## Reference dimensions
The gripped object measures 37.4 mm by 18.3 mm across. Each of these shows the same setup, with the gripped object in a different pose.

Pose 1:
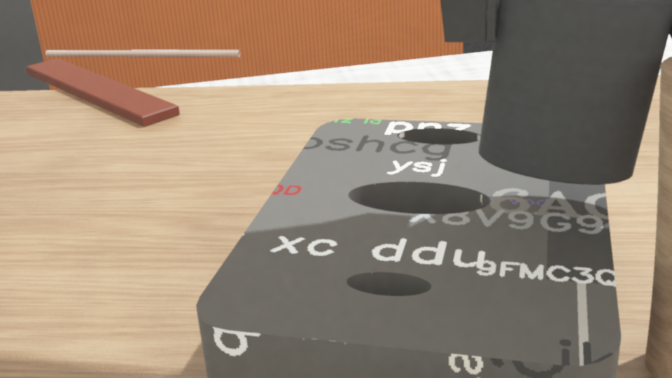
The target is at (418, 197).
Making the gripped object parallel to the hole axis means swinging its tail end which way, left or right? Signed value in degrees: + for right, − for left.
-6

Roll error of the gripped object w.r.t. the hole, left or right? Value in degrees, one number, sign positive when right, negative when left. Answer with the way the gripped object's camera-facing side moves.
0

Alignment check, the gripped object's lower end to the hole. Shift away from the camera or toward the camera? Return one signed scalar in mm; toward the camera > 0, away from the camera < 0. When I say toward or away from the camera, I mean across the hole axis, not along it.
-2.5

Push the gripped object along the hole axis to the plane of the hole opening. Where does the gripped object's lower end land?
(551, 205)

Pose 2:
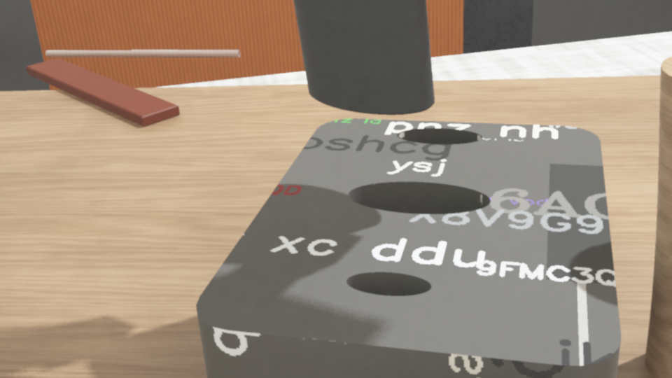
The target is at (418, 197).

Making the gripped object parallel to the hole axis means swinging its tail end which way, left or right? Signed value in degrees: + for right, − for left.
4

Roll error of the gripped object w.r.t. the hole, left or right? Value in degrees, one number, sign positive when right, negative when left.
-24

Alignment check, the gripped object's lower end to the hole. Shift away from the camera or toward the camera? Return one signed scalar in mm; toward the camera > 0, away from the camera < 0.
4.2

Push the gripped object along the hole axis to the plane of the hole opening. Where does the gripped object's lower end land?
(373, 191)

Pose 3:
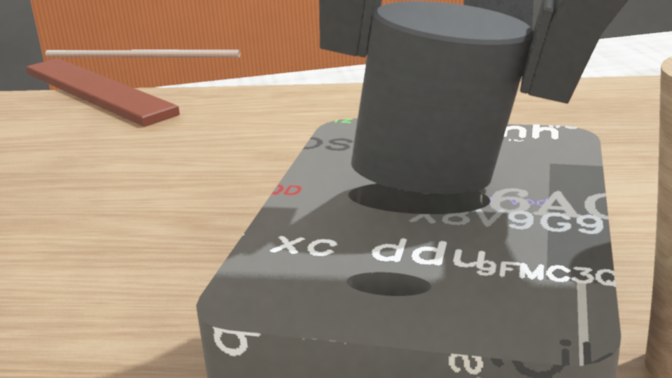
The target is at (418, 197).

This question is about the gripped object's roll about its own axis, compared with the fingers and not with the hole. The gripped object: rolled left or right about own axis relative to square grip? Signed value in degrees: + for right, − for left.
12

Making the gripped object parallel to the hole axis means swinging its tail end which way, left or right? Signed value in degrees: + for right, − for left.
-10

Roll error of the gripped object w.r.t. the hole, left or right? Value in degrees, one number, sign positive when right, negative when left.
12

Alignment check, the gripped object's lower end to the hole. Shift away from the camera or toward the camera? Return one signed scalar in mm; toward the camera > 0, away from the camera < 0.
3.5

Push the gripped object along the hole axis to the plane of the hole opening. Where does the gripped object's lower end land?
(420, 191)

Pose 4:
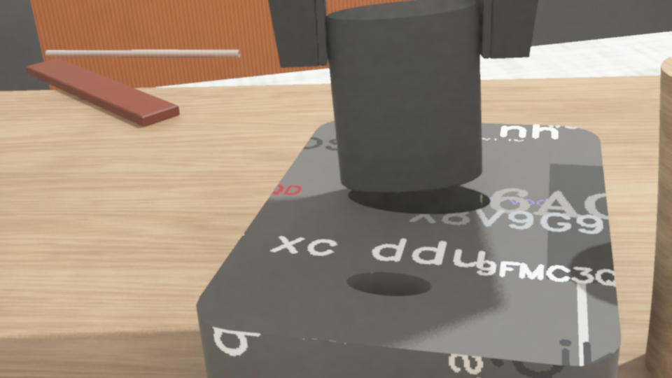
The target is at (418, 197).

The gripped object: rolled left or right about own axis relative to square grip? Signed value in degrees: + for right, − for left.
0

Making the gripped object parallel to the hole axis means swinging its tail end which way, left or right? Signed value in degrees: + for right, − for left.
2

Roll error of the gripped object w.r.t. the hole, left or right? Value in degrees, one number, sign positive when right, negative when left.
13

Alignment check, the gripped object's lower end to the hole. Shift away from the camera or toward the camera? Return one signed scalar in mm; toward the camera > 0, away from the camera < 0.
2.4

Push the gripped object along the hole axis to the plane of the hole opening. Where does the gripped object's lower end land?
(411, 193)

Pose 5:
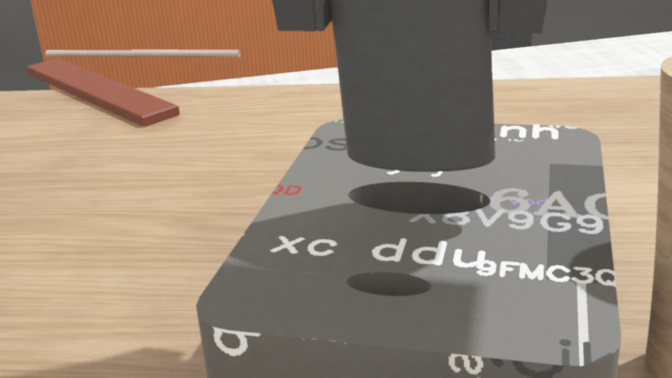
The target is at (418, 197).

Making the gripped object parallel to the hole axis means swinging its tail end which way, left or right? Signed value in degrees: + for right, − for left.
3

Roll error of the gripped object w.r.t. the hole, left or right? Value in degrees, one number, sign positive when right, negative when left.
-8

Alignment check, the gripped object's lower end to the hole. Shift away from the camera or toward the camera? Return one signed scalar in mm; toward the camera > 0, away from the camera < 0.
-8.5

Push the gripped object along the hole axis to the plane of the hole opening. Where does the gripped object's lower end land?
(420, 212)

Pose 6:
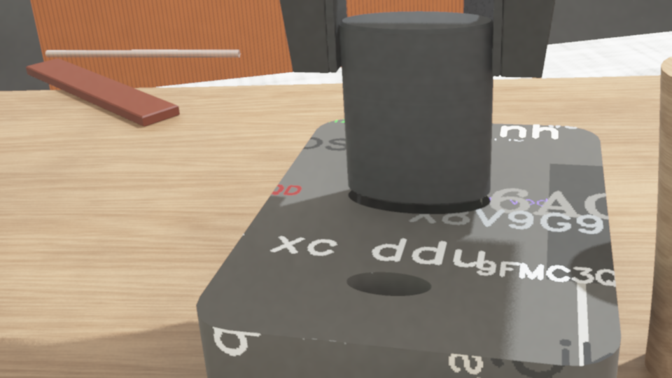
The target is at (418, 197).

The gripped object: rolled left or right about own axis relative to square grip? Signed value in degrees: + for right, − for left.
0

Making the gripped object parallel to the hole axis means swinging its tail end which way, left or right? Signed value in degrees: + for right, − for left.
0

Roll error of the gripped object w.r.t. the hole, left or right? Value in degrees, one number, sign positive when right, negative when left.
0

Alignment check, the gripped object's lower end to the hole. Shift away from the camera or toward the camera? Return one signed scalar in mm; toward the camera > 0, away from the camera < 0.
0.0

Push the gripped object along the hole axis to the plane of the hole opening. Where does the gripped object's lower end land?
(418, 197)
